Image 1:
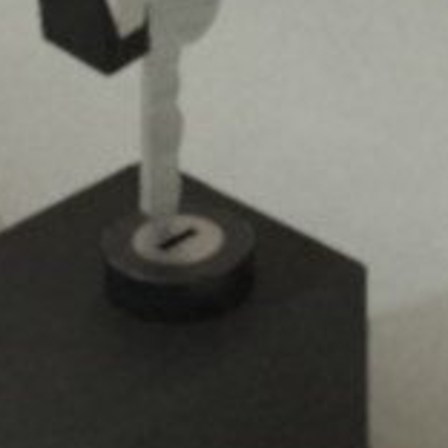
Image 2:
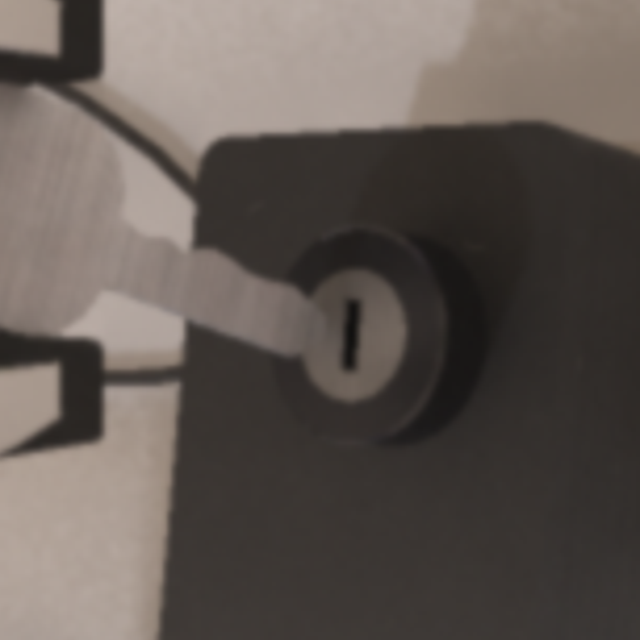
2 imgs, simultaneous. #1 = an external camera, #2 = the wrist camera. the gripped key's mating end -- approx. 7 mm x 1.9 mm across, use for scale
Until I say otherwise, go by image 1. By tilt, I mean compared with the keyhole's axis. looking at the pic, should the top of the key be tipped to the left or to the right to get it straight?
left
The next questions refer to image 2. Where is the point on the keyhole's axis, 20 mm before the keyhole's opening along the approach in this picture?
(213, 320)
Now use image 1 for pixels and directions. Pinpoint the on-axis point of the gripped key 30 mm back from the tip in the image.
(164, 27)
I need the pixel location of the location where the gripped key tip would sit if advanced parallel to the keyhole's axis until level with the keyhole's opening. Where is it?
(162, 229)
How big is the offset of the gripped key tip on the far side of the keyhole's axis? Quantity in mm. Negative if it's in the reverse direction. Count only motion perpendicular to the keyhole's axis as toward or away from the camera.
3.1
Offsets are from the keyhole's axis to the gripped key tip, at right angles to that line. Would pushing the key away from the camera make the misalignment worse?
Yes
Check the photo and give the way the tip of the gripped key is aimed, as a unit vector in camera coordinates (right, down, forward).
[-0.03, 0.98, 0.22]
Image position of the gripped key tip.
(161, 226)
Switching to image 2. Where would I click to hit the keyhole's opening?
(351, 334)
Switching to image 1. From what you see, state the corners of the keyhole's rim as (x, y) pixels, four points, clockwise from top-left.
(154, 246), (191, 227), (201, 232), (164, 252)
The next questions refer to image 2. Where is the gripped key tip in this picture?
(319, 328)
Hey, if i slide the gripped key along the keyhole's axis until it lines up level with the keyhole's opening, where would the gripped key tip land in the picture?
(322, 329)
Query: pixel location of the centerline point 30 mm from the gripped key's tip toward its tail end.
(78, 235)
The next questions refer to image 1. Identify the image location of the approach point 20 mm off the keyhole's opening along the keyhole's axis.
(173, 120)
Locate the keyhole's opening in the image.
(178, 239)
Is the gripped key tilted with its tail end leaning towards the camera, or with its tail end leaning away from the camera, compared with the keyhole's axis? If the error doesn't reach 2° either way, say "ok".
away
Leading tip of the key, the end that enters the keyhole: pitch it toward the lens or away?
Away
